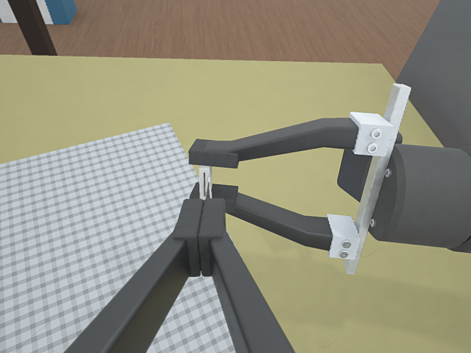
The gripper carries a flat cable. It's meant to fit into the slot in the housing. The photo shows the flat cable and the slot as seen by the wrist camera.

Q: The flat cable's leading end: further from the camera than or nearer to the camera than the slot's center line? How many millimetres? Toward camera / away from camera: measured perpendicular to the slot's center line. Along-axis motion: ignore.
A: 0.7 mm nearer
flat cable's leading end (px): [210, 185]
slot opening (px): [204, 185]
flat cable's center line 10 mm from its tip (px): [209, 194]
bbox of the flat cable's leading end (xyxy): [209, 174, 211, 197]
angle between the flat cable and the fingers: 0 degrees
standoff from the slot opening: 1.2 mm
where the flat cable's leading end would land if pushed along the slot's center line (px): [210, 184]
